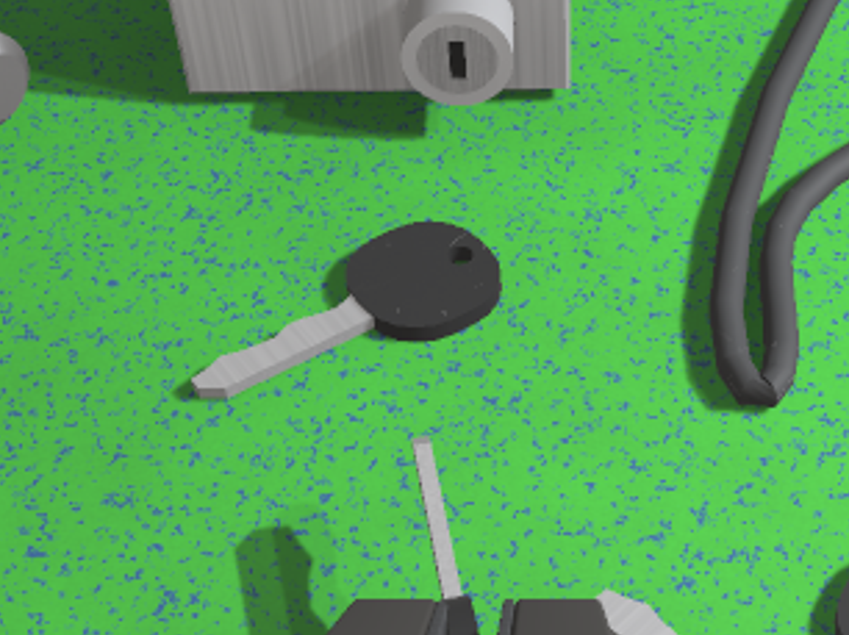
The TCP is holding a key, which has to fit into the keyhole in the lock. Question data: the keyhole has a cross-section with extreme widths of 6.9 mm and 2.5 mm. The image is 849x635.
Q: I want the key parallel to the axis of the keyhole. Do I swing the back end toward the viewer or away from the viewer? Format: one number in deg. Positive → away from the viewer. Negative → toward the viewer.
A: -1

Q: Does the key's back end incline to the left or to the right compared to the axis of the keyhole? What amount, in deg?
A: Right, 11°

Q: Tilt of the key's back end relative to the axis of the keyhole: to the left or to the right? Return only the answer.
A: Right
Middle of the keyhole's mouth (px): [457, 60]
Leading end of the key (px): [420, 442]
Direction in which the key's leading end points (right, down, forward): [-0.22, -0.78, 0.59]
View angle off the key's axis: 51°
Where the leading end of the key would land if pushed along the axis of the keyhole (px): [441, 59]
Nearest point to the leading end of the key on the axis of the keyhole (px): [439, 442]
